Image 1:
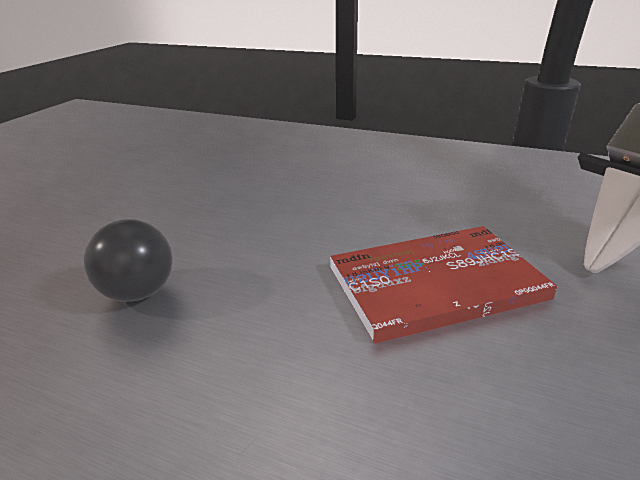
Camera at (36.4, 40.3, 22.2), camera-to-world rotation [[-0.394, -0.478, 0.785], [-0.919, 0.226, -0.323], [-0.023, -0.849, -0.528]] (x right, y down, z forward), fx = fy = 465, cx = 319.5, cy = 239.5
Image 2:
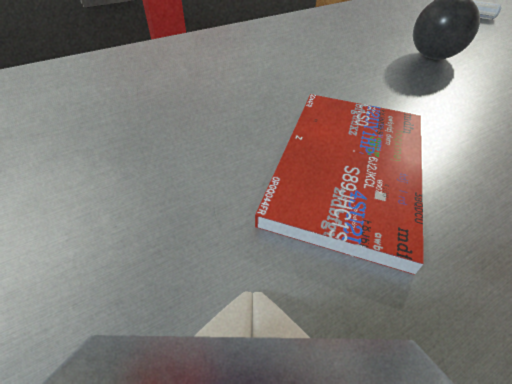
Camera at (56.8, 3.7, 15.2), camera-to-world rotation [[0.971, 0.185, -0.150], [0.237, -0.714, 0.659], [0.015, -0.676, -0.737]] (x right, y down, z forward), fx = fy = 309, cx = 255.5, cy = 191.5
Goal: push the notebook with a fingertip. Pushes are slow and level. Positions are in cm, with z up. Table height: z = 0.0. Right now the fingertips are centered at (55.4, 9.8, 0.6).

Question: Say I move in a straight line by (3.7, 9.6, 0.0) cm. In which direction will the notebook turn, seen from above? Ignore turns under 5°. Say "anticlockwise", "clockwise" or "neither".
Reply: neither

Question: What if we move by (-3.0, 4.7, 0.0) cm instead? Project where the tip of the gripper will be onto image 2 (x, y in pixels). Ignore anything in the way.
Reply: (223, 214)
